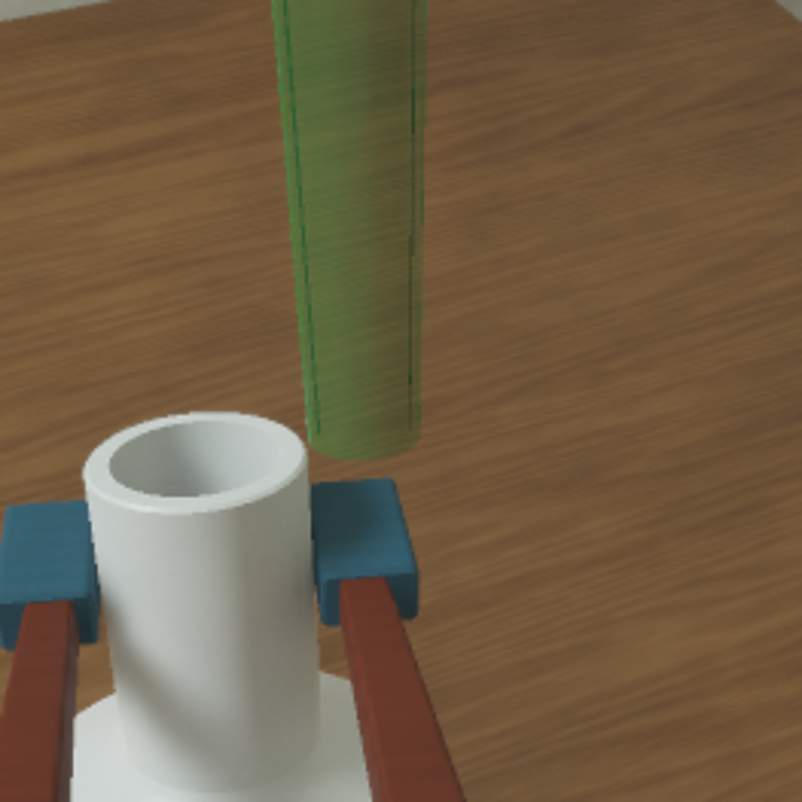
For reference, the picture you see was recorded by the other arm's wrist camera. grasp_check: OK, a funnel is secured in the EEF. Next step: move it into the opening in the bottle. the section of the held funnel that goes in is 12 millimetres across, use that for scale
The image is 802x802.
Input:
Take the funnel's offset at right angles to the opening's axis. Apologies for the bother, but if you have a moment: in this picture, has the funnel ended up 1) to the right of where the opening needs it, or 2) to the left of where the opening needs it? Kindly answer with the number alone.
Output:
1

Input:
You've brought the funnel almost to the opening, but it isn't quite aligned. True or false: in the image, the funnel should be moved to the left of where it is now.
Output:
True

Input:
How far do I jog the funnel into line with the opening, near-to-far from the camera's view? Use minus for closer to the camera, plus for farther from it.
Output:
+22 mm
